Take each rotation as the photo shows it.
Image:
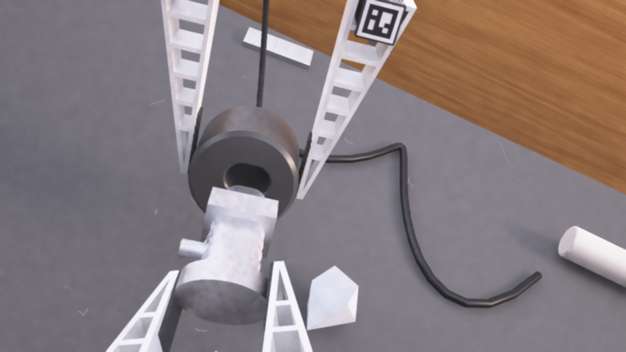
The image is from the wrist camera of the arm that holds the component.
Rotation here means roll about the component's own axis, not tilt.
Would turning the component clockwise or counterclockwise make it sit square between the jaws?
counterclockwise
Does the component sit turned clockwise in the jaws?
yes
